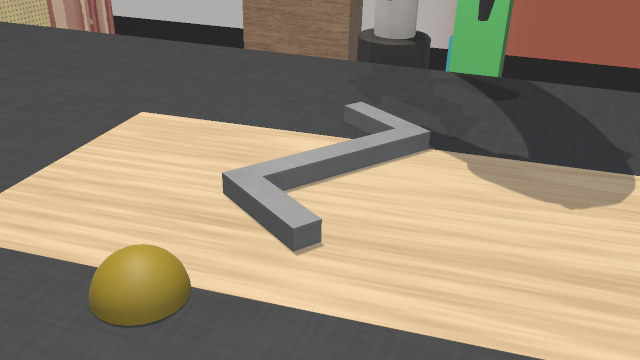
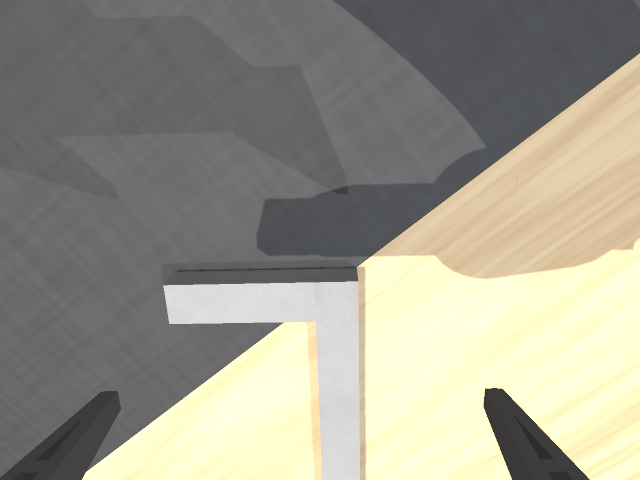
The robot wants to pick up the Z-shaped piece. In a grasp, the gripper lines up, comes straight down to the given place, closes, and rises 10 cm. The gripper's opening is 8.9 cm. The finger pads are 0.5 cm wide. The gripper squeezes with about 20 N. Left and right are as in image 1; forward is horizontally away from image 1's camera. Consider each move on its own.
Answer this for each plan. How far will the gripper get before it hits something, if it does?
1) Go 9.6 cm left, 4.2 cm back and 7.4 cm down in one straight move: All the way
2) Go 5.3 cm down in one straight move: All the way
